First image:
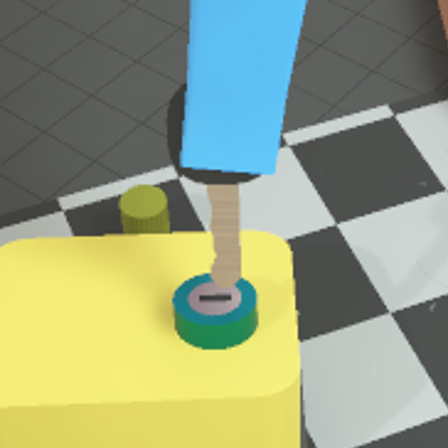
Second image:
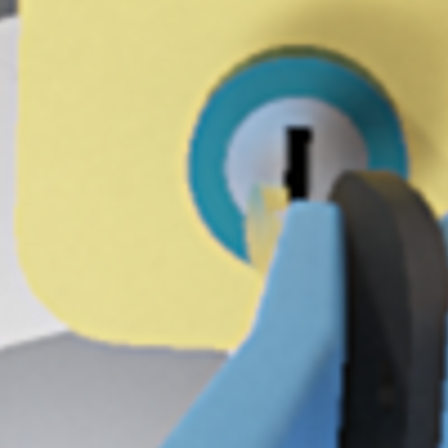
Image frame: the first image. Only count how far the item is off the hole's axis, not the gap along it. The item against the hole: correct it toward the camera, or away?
away
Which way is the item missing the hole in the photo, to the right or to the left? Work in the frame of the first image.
It's missing it to the right.
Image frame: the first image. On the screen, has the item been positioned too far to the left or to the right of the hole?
It has been positioned too far to the right.
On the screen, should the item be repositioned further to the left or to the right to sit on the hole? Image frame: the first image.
It should be repositioned further to the left.
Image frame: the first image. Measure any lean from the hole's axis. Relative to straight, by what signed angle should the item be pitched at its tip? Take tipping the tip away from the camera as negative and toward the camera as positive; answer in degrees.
-14.8°
